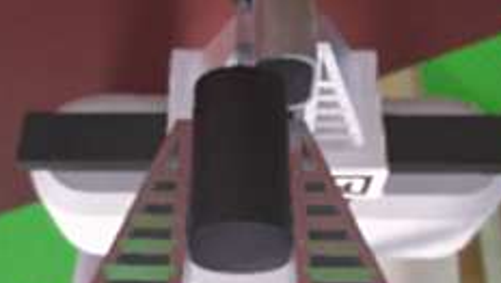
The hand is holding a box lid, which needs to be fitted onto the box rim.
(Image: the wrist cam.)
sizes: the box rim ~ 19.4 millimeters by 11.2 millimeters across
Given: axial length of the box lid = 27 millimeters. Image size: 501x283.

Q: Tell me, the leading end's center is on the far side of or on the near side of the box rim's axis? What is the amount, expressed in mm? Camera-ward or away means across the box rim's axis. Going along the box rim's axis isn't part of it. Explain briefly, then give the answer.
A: Leading end at (240, 100), box rim at (284, 83)
Gap along the axis ≈ 1.6 mm
Pushed straight on, it lands at (240, 93)
Its miss has a component of 8.7 px to the far side
Scale that way ≈ 2.78 px/mm
Offset = 8.7 / 2.78 = 3.1 mm
Answer: 3.1 mm to the far side
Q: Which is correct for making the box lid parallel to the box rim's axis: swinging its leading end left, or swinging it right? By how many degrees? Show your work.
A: Leading end at (240, 100)
20 mm back along its center line: (240, 207)
If it were straight, that would be at (239, 207)
The difference has a component of 0.6 px right
At about 6.09 px/mm, that's 0.6 / 6.09 = 0.1 mm
Its rear end leans asin(0.1 / 20) = 0° that way
Answer: 0°
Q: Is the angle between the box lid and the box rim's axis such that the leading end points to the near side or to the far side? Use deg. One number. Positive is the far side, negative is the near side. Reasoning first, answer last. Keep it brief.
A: If it were straight, the box lid would be seen about 61° from end-on
It's seen about 60° from end-on
Its rear end leans 61 - 60 = 1° to the near side, so its leading end points to the far side
Answer: +1
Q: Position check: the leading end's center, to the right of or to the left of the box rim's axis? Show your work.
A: Leading end at (240, 100), box rim at (284, 83)
Gap along the axis ≈ 1.6 mm
Pushed straight on, it lands at (240, 93)
Its miss has a component of 44.8 px left
Scale that way ≈ 5.59 px/mm
Offset = 44.8 / 5.59 = 8.0 mm
Answer: Left
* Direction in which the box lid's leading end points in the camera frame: [0.01, -0.81, 0.59]
